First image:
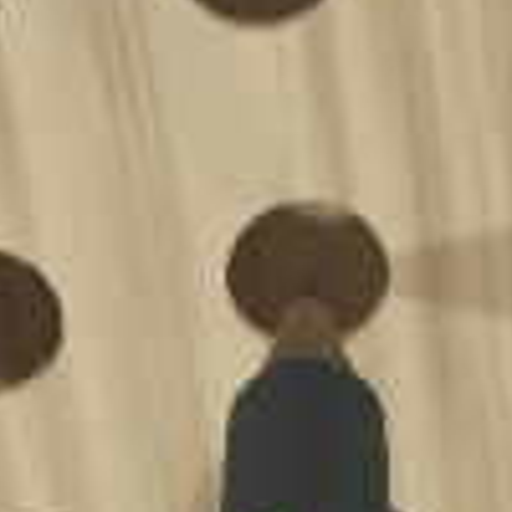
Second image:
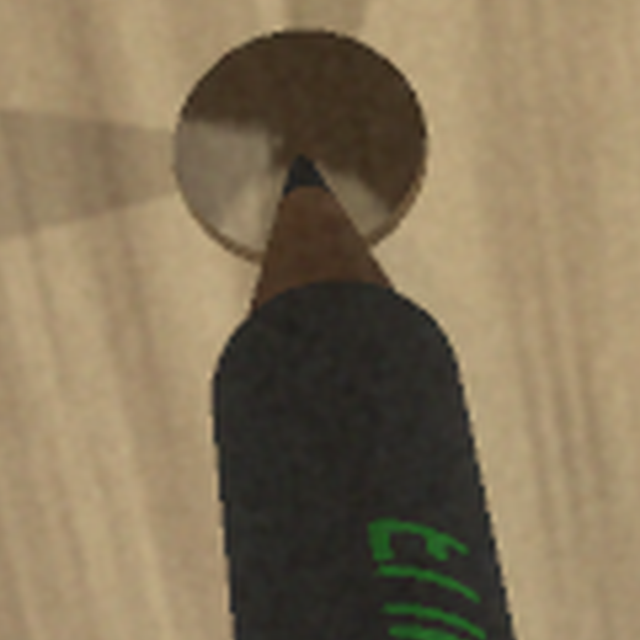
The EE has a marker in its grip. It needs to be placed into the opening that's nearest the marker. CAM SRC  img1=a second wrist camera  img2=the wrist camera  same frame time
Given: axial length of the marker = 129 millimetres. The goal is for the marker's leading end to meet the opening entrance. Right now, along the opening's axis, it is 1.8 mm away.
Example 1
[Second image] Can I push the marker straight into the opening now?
Yes. It's lined up and straight, so guide it straight in.
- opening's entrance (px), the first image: (307,278)
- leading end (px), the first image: (308,284)
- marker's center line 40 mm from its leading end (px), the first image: (305,483)
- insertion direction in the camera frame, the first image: [0.05, -0.60, 0.80]
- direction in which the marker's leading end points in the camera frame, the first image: [0.05, -0.60, 0.80]
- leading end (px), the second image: (301,166)
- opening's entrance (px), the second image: (301,152)
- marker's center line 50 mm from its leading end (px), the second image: (362,568)
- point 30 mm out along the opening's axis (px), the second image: (333,372)
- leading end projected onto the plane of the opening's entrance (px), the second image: (299,153)
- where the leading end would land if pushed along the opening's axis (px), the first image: (308,277)
